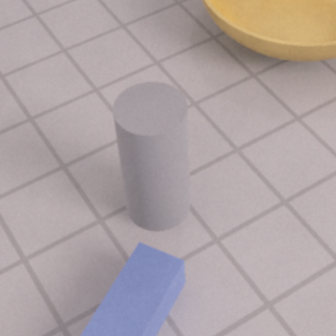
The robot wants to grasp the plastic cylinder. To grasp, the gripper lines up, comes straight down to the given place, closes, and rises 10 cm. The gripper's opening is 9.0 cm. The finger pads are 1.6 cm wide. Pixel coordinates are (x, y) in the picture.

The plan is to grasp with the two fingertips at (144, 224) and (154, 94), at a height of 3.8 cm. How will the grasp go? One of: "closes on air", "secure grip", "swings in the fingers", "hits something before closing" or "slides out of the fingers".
secure grip
